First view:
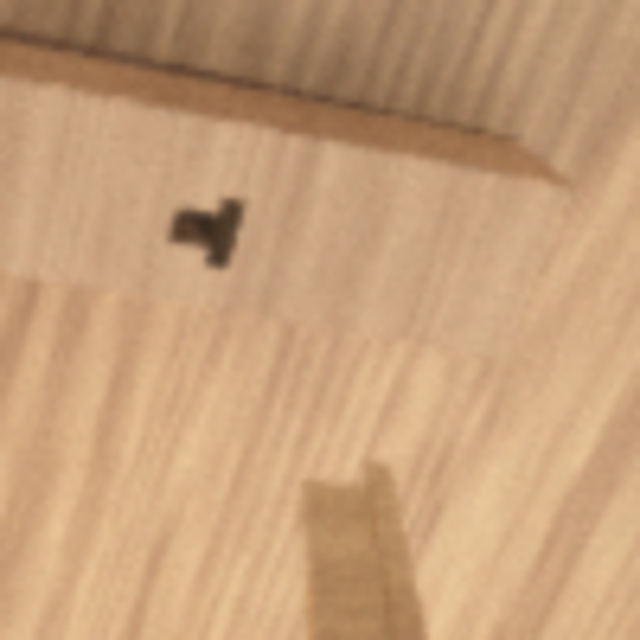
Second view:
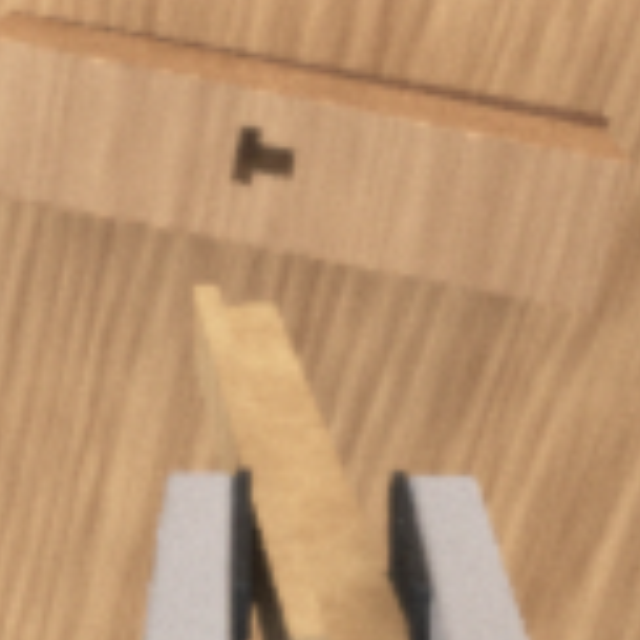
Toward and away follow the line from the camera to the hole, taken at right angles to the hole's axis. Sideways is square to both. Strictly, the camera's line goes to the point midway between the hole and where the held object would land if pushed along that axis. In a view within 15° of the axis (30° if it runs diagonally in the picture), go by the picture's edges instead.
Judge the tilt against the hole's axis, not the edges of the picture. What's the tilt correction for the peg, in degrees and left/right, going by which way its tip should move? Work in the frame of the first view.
8° left
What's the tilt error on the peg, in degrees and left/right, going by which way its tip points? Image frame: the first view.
8° right
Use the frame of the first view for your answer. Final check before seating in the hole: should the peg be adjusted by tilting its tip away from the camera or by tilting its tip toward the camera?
It should be adjusted by tilting its tip 7° toward the camera.
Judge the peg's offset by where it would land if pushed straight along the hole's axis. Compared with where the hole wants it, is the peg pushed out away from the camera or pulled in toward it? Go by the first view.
Pushed out
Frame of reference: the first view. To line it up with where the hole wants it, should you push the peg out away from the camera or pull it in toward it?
Pull in
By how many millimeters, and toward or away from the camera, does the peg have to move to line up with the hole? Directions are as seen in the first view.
3 mm toward the camera.
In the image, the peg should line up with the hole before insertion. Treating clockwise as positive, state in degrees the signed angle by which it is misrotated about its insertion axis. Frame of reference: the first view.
-11°
